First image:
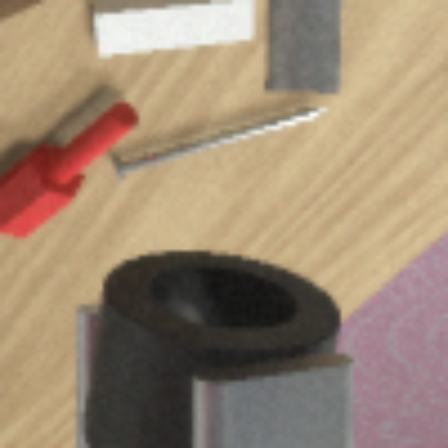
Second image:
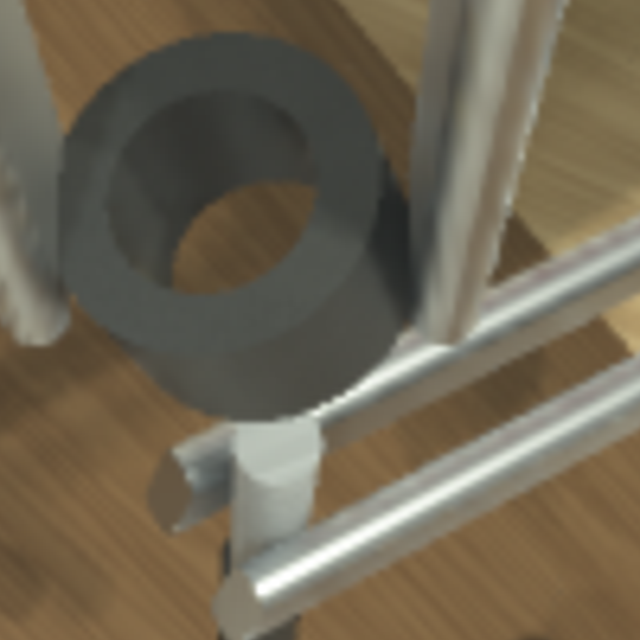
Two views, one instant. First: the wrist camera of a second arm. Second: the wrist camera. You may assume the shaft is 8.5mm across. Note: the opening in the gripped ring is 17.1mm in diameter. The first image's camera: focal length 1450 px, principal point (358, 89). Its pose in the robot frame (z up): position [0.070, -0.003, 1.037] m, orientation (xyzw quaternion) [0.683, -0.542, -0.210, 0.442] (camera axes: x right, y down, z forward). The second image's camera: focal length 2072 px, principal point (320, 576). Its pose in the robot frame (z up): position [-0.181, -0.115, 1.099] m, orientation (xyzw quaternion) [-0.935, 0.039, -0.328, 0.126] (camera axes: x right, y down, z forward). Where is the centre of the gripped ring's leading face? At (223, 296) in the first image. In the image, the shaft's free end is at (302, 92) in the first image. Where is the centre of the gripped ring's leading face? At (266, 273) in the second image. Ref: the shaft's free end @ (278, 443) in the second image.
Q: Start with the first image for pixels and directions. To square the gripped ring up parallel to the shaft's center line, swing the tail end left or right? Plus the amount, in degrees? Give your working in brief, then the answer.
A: Leading end at (223, 296)
10 mm back along its center line: (210, 376)
If it were straight, that would be at (221, 384)
The difference has a component of 12.1 px left
At about 8.81 px/mm, that's 12.1 / 8.81 = 1.4 mm
Its tail end leans asin(1.4 / 10) = 8° that way, so its leading end points right
Answer: right, 8°
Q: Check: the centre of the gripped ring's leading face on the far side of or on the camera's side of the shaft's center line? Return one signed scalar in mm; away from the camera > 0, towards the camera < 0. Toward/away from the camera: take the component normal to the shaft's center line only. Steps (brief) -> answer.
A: The first image: leading end at (223, 296), shaft at (302, 92)
The second image: leading end at (266, 273), shaft at (278, 443)
Let g be the gap along the axis, d the offset away from the first image's camera, and s the offset to the right in the first image
s ≈ -8.3 mm
In the first image it looks 23.3 mm out along the axis: 1.0 g - 0.01 d = 23.3
In the second image it looks -2.6 mm across the axis (right is positive): -0.84 d + 0.55 s = -2.6
Solving: g = 23.3 mm, d = -2.3 mm
Answer: -2.3
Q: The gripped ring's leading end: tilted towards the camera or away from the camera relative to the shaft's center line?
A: towards
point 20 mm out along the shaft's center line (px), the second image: (285, 378)
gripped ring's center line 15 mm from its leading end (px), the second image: (219, 204)
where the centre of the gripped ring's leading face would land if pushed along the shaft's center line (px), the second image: (260, 360)
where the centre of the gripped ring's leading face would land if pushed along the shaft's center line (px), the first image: (229, 90)
